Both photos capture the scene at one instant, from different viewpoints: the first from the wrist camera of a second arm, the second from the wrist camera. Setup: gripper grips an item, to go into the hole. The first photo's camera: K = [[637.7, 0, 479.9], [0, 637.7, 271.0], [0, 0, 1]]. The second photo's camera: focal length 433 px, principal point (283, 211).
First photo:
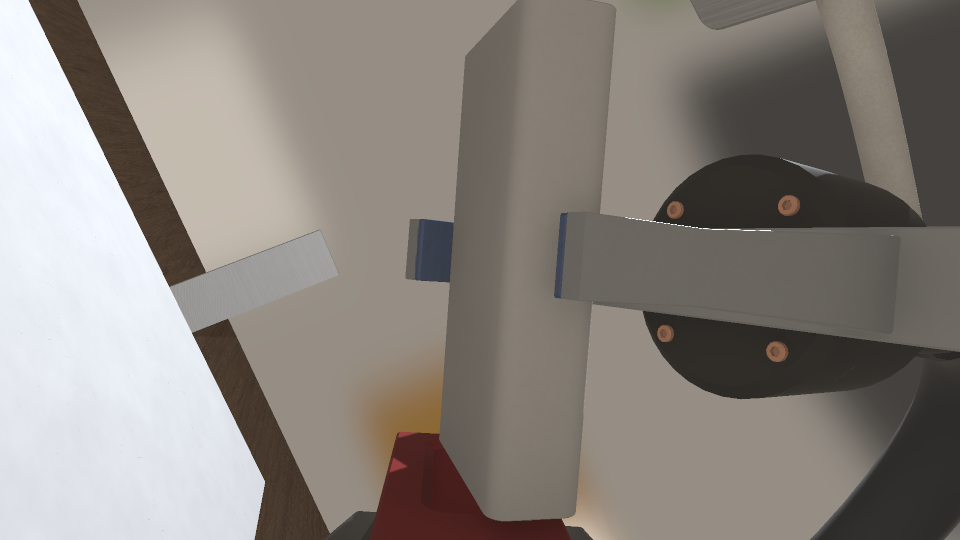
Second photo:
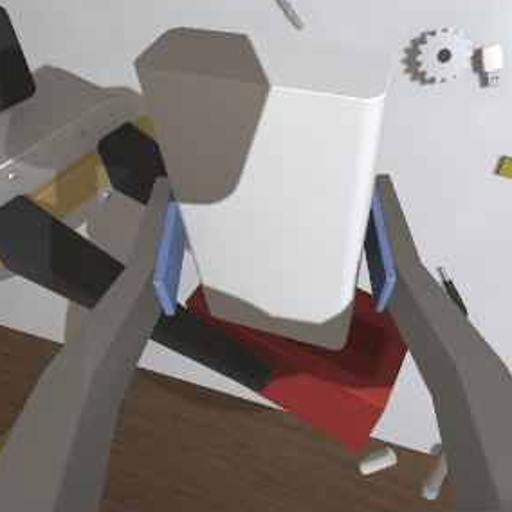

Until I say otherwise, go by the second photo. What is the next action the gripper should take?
Tilt the item's tail end 3 deg right, pivoting on its leading end. Roll it 12 deg clockwise, as seen from its tail end. Move the item 12 mm right. Then push it straight in.
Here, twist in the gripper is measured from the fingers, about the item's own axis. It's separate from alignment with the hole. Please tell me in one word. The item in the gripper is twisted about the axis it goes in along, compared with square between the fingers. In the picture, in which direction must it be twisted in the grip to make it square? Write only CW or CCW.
CCW
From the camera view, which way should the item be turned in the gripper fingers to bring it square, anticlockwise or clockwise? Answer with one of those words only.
anticlockwise
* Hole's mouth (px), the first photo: (472, 470)
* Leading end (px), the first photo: (498, 470)
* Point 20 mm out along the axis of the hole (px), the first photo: (478, 381)
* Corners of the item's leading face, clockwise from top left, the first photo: (436, 436), (505, 435), (582, 518), (488, 523)
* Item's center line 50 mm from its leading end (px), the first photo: (516, 231)
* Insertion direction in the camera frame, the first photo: [-0.07, 1.00, 0.01]
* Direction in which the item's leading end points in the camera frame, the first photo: [-0.07, 1.00, 0.06]
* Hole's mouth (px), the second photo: (315, 319)
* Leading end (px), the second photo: (280, 310)
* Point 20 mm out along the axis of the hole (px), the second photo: (320, 288)
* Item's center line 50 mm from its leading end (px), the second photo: (273, 206)
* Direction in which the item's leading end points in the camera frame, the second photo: [0.03, 0.68, 0.73]
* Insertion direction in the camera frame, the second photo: [-0.01, 0.66, 0.75]
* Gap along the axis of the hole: 4 mm
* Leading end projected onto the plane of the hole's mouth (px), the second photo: (280, 315)
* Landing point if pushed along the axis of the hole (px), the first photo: (497, 488)
